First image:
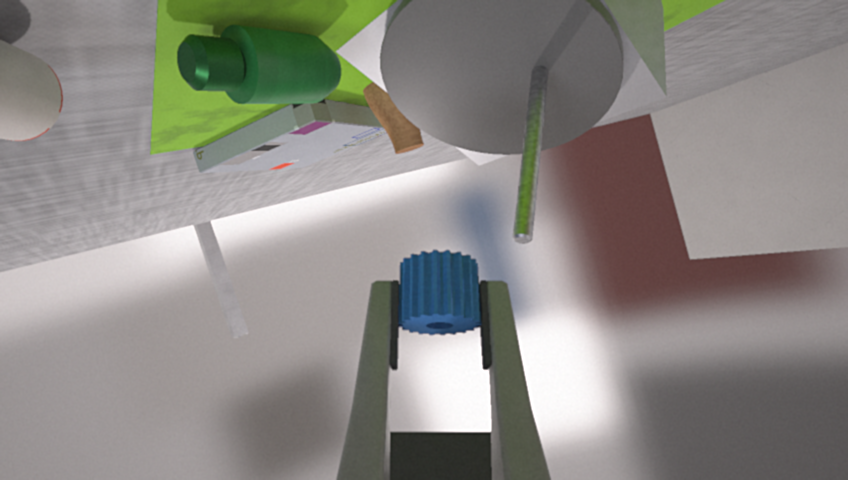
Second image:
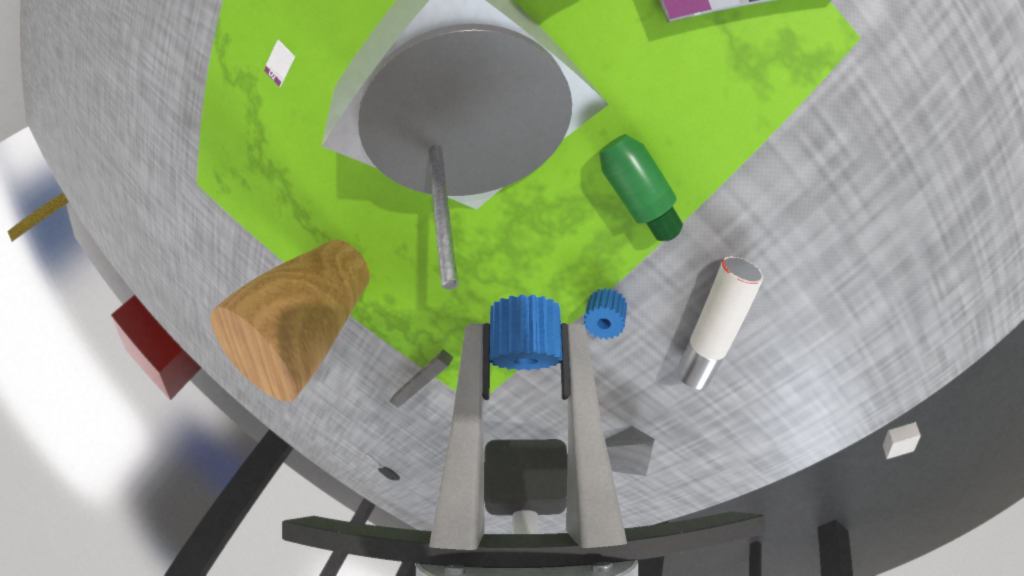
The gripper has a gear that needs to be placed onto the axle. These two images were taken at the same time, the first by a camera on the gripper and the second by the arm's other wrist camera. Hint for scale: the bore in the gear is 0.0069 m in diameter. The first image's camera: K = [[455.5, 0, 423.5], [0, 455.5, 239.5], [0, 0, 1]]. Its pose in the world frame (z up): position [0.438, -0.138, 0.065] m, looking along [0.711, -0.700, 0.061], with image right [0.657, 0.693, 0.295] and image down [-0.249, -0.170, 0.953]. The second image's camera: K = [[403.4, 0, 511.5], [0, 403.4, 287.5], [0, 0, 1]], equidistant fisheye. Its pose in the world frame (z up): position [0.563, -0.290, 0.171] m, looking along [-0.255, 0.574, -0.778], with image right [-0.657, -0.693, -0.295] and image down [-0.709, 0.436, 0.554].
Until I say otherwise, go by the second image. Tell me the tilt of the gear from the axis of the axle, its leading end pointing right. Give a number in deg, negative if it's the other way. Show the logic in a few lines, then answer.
Leading end at (525, 308)
10 mm back along its center line: (525, 340)
If it were straight, that would be at (531, 339)
The difference has a component of 6.3 px left
At about 3.45 px/mm, that's 6.3 / 3.45 = 1.8 mm
Its tail end leans asin(1.8 / 10) = 10° that way, so its leading end points right
Answer: 10
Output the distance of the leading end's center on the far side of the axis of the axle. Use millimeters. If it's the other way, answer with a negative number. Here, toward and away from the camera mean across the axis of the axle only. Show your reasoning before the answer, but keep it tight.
The second image: leading end at (525, 308), axle at (450, 286)
The first image: leading end at (438, 265), axle at (522, 240)
Let g be the gap along the axis, d the offset away from the second image's camera, and s the offset to the right in the second image
s ≈ 21.2 mm
In the second image it looks 9.5 mm out along the axis: 0.88 g + 0.47 d - 0.05 s = 9.5
In the first image it looks 8.9 mm out along the axis: 0.9 g - 0.42 d - 0.06 s = 8.9
Solving: g = 11.6 mm, d = 0.7 mm
Answer: 0.7
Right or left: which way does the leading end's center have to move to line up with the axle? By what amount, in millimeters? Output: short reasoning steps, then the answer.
Leading end at (525, 308), axle at (450, 286)
Gap along the axis ≈ 11.4 mm
Pushed straight on, it lands at (517, 275)
Its miss has a component of 68.6 px right
Scale that way ≈ 3.24 px/mm
Offset = 68.6 / 3.24 = 21.2 mm
Answer: left, 21.2 mm
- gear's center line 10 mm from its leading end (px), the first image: (439, 301)
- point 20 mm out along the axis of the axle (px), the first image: (514, 310)
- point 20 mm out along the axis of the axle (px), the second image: (458, 347)
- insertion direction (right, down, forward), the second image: [-0.18, -0.88, 0.45]
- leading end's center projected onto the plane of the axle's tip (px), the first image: (445, 227)
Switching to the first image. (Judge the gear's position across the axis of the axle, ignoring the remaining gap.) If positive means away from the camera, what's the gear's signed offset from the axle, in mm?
-1.5 mm
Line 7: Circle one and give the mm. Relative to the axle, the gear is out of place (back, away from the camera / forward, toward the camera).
Forward, toward the camera, 1.5 mm
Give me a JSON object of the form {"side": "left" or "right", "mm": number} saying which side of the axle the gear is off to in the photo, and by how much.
{"side": "left", "mm": 21.2}
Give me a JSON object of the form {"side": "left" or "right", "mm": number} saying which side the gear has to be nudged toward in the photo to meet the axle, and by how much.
{"side": "right", "mm": 21.2}
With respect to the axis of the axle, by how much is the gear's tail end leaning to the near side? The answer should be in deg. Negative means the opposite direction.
1
